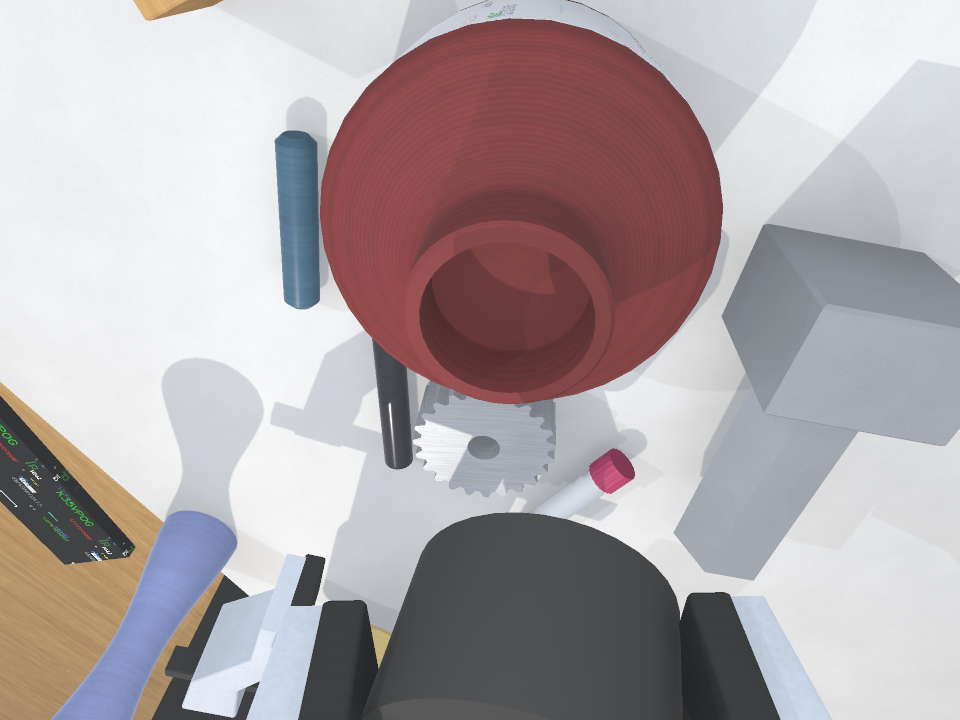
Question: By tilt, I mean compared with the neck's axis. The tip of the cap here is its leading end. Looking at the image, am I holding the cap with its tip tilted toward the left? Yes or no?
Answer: No
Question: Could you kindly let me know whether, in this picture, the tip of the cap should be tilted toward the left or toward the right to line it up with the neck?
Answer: The tip should be tilted toward the left.
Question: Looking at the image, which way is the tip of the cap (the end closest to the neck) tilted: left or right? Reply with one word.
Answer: right
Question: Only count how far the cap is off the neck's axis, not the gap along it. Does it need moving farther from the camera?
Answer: No.
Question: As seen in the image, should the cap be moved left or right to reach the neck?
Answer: Left
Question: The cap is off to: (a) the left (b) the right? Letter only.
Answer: b
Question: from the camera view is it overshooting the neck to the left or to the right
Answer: to the right
